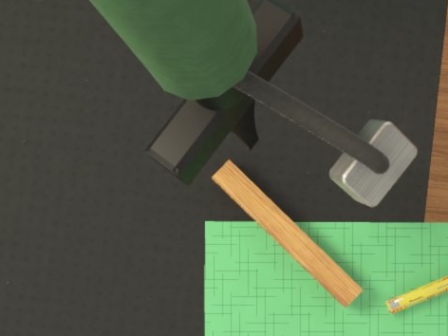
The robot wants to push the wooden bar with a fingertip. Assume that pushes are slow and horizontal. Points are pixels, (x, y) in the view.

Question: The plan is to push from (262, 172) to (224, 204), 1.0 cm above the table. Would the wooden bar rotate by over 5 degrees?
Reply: Yes
